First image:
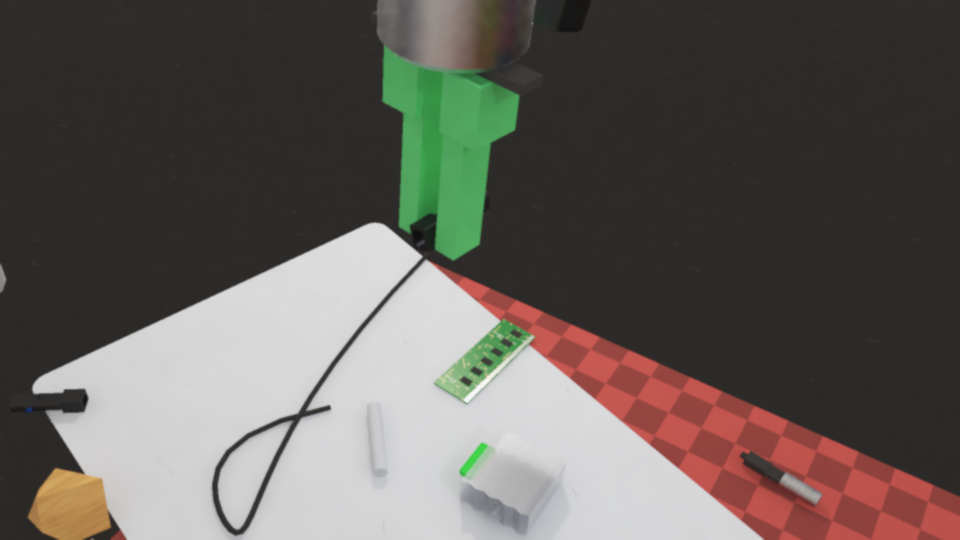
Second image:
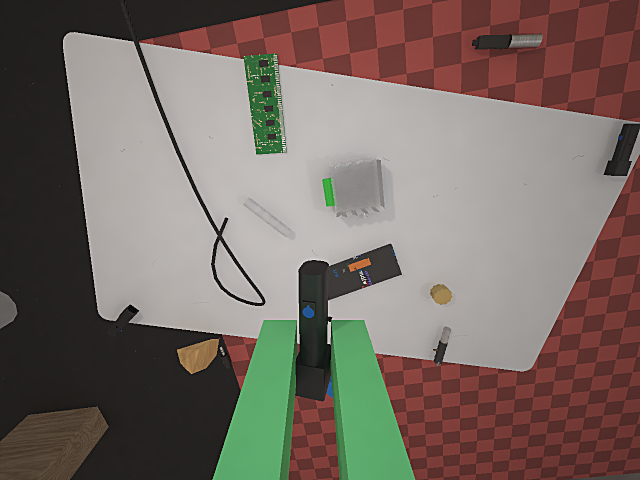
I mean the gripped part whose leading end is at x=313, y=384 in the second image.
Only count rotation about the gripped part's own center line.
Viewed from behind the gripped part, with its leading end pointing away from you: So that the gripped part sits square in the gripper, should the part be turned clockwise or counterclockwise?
counterclockwise
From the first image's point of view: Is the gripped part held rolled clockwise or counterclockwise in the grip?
counterclockwise
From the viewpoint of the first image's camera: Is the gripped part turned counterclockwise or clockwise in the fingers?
counterclockwise
